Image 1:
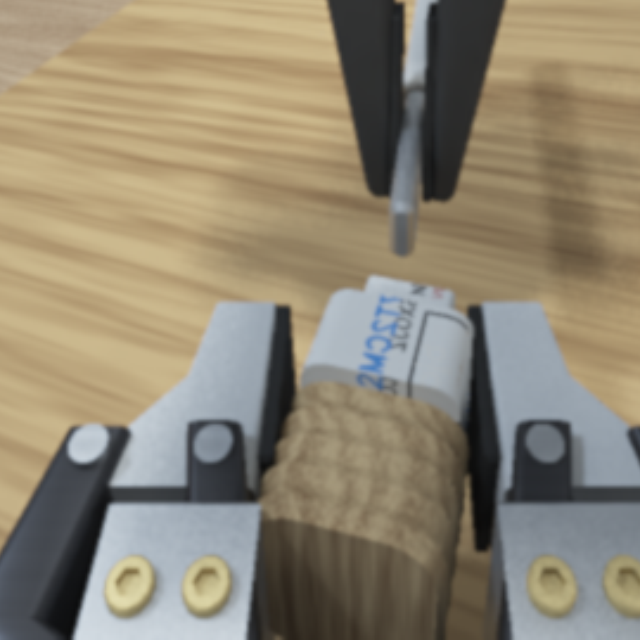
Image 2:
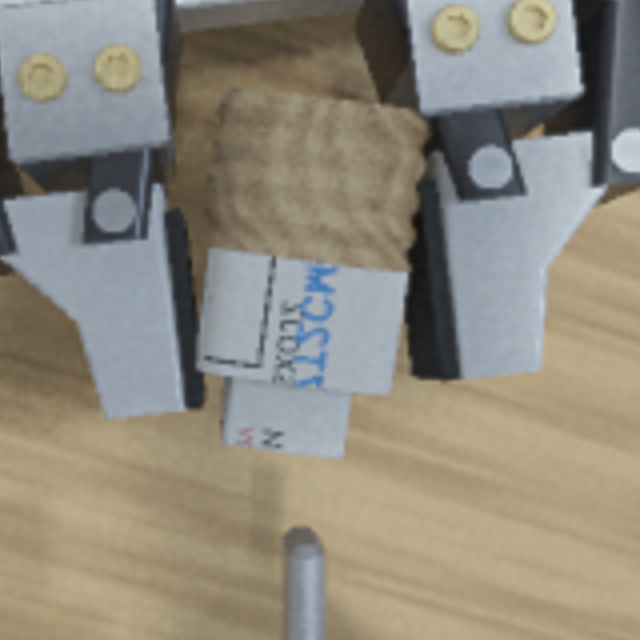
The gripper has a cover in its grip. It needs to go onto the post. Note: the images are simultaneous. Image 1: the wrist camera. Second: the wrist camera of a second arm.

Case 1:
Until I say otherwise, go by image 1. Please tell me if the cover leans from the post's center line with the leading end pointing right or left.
Right

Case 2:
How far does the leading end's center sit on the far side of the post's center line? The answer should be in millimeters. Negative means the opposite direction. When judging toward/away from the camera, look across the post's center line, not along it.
10.9

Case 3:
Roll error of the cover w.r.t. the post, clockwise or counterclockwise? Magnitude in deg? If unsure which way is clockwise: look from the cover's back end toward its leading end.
0°

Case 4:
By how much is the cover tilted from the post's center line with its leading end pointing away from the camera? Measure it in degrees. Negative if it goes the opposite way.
1

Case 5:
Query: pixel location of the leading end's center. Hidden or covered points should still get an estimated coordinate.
[410, 333]

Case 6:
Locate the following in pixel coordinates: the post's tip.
[401, 234]

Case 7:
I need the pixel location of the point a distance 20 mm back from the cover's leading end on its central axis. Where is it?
[380, 449]

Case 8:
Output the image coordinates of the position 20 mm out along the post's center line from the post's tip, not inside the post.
[388, 335]

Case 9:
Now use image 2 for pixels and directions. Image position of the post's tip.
[303, 535]

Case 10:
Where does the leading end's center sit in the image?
[276, 434]

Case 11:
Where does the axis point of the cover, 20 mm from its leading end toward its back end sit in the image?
[300, 267]

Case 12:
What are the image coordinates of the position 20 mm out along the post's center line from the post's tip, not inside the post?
[305, 355]

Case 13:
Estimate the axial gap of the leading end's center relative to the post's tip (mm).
9.3

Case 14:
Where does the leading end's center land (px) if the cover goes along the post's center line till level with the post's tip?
[276, 512]

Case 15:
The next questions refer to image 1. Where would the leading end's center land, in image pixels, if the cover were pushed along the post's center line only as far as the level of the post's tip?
[414, 287]

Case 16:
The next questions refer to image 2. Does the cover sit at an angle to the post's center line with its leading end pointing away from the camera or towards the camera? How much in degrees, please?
1° away
